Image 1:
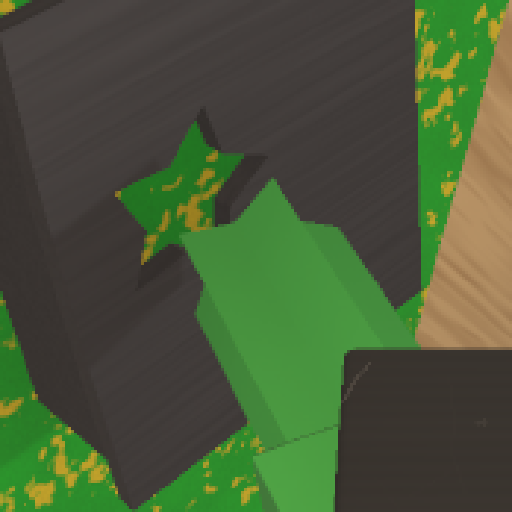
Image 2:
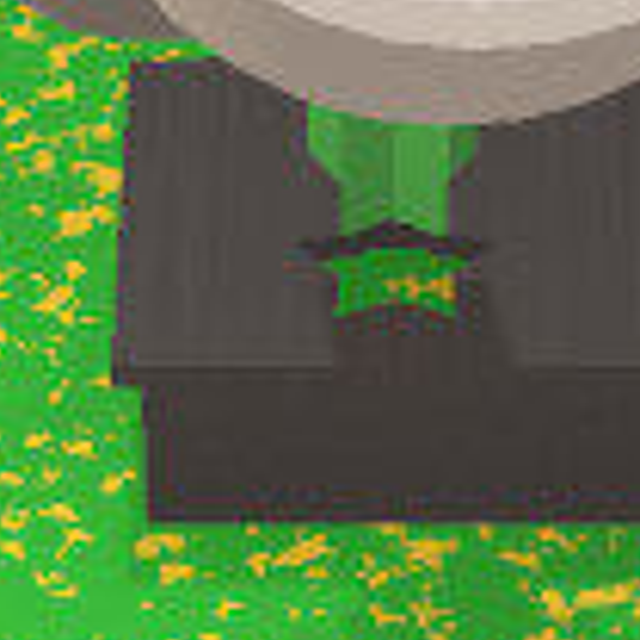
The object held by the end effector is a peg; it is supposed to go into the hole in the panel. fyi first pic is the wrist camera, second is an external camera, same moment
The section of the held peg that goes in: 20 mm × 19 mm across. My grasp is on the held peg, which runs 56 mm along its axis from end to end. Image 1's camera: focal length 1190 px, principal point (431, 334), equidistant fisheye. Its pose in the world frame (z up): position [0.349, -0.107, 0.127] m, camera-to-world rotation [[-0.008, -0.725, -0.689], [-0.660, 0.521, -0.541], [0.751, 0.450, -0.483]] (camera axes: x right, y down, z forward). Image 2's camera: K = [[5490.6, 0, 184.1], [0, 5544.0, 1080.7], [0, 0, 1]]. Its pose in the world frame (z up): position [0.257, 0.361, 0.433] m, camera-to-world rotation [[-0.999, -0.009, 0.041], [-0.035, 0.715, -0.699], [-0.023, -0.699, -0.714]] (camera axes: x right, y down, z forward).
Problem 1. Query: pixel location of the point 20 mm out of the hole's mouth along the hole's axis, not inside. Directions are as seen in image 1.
(301, 269)
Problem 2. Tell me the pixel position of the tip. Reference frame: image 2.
(391, 175)
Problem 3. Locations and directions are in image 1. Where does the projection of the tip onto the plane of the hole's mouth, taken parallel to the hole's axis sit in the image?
(180, 206)
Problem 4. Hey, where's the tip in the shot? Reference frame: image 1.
(255, 253)
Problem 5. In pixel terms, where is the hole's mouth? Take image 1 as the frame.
(191, 202)
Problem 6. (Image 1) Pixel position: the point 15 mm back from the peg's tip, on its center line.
(302, 333)
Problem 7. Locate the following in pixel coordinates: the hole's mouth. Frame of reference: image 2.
(395, 262)
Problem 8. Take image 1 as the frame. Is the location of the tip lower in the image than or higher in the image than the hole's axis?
Lower
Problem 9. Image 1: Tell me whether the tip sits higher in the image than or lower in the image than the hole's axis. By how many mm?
1 mm lower
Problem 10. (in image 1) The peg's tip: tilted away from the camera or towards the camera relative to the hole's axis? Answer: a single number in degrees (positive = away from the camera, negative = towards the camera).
13
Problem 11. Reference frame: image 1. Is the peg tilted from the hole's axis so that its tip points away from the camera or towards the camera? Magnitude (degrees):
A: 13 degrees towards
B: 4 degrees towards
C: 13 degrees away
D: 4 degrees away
C
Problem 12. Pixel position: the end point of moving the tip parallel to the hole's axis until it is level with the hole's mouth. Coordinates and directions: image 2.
(391, 271)
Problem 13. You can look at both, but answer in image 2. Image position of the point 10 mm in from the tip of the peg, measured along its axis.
(393, 130)
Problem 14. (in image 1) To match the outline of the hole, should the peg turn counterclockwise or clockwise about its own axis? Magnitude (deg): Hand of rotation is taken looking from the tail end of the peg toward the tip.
1 degree clockwise
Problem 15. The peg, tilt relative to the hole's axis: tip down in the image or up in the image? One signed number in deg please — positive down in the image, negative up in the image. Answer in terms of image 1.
-18
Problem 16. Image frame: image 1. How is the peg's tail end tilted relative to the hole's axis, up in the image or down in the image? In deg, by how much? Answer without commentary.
18 degrees down
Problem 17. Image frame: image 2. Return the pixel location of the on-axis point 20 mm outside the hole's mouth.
(396, 125)
